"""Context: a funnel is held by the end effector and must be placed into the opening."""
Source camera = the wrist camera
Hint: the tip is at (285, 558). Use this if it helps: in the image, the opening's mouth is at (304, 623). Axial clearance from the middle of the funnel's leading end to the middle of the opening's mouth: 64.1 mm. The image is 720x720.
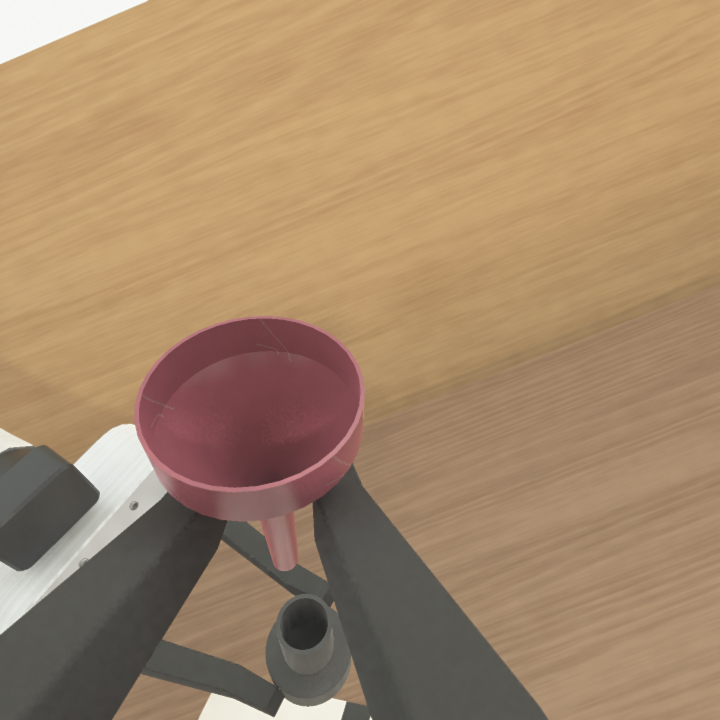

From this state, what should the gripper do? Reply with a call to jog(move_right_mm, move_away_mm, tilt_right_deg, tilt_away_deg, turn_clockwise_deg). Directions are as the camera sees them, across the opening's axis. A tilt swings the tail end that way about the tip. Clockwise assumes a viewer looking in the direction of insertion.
jog(1.9, 0.8, 0, 0, 0)
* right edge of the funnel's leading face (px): (298, 554)
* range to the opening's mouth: 22.3 cm
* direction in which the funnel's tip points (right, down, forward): [-0.02, 0.70, 0.72]
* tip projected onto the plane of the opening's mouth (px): (299, 626)
